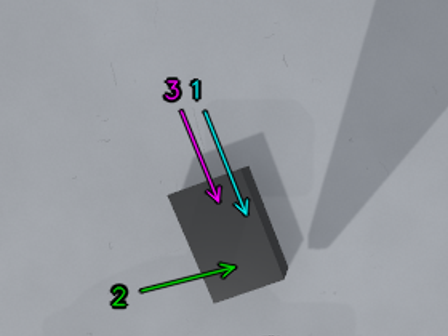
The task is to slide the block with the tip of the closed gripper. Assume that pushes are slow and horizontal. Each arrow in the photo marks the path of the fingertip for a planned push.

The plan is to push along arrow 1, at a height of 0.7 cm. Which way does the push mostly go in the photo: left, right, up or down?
down

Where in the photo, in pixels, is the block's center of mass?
[231, 233]

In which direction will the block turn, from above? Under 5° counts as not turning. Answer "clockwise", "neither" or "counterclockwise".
clockwise
